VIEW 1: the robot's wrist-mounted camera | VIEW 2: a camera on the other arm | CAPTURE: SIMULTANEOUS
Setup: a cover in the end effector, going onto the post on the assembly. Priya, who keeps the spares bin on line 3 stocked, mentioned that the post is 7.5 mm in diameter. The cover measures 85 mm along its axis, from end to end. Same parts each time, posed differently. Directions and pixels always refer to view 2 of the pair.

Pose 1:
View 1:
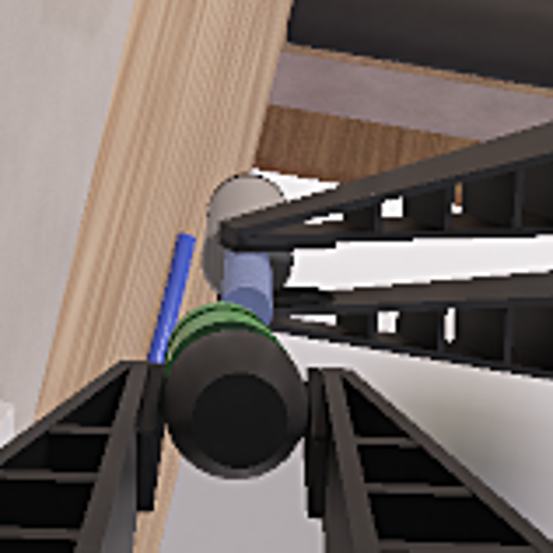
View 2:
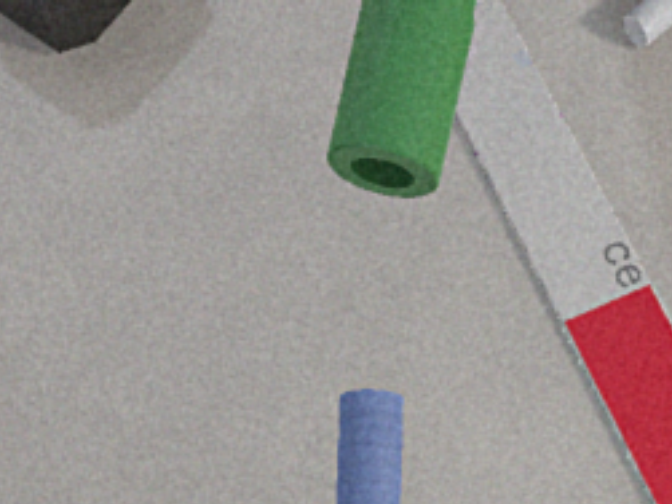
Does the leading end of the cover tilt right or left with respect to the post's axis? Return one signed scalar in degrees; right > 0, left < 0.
-10.7

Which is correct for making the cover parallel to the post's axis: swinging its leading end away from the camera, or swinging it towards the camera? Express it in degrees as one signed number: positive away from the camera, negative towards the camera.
-1.8

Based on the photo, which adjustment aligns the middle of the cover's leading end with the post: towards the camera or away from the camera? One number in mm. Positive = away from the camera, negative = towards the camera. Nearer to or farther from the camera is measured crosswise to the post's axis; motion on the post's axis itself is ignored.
-3.2

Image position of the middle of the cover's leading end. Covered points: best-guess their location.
(382, 173)

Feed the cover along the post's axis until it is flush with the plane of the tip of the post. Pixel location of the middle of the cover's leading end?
(375, 405)

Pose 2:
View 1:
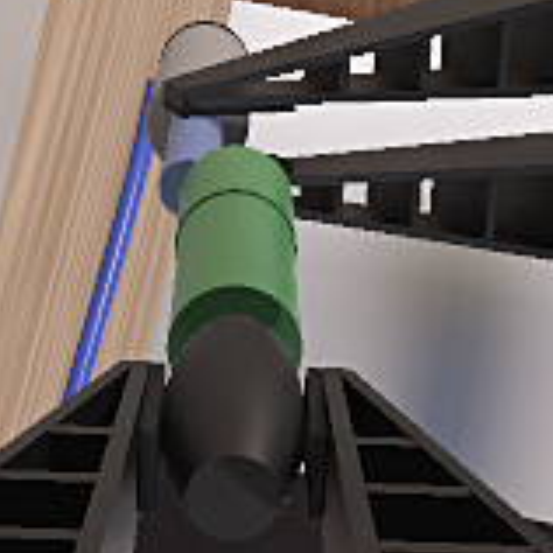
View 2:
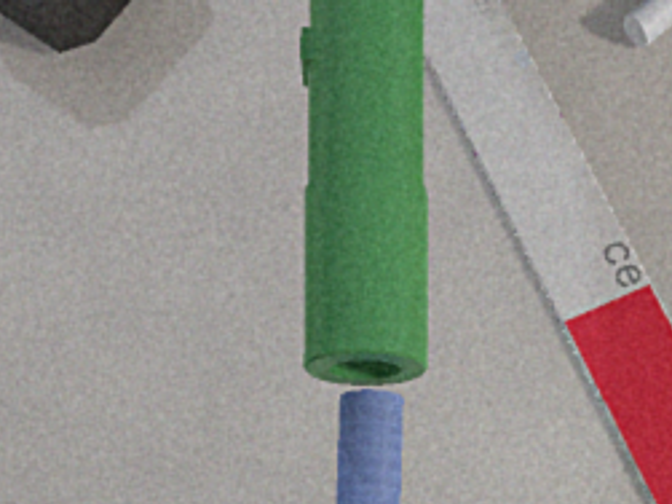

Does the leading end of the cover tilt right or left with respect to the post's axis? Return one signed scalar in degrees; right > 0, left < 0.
+1.7

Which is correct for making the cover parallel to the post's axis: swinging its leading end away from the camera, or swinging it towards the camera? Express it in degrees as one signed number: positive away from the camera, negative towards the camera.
-0.4

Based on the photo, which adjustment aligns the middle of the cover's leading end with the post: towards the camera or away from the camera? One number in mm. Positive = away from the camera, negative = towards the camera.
+6.0

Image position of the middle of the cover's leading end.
(365, 370)

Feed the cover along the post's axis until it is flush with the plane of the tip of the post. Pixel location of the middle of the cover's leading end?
(365, 383)

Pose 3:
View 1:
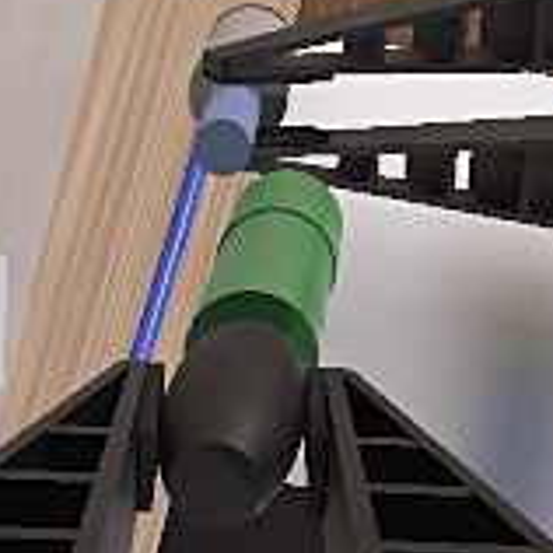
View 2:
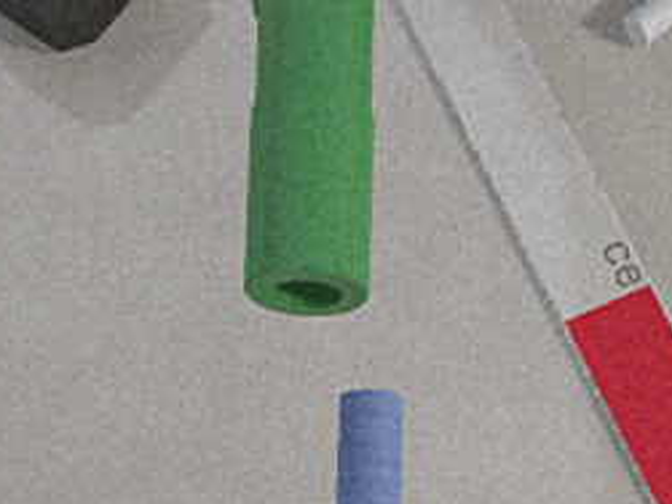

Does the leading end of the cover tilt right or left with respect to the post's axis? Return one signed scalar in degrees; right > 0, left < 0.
+0.1

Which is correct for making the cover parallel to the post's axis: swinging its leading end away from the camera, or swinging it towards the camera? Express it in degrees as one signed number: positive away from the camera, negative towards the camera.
+2.5

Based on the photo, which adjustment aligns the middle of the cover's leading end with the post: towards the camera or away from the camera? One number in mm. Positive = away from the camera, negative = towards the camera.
+8.7

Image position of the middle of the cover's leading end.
(306, 294)

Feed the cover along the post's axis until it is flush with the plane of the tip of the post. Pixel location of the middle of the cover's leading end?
(303, 374)
